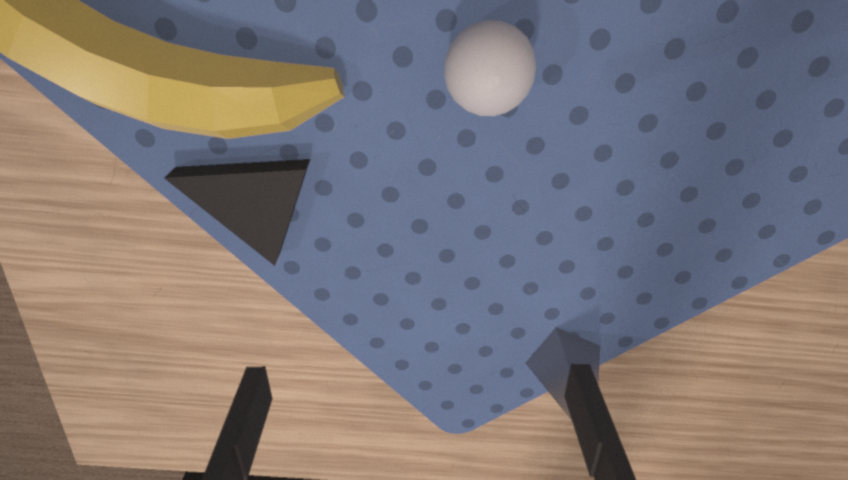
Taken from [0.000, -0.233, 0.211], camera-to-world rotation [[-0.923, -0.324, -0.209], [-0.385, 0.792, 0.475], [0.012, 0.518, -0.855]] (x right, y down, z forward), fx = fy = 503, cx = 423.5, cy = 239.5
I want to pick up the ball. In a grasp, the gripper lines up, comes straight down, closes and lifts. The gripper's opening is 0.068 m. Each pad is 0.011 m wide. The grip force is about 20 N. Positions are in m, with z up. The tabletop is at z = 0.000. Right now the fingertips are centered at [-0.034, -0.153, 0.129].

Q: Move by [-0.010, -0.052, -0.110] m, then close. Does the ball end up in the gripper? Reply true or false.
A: true

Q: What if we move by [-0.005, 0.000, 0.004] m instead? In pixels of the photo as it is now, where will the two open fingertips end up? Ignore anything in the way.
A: [288, 400] and [591, 397]

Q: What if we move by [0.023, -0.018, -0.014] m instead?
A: [202, 257] and [504, 256]

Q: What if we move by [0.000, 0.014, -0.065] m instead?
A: [306, 267] and [499, 266]

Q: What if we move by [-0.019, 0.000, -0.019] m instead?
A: [355, 347] and [609, 346]

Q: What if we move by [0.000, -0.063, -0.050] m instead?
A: [378, 67] and [647, 67]

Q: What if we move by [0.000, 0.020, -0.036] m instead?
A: [282, 337] and [503, 335]

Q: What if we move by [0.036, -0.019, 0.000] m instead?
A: [111, 271] and [458, 269]

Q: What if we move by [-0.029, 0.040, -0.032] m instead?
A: [352, 412] and [556, 410]
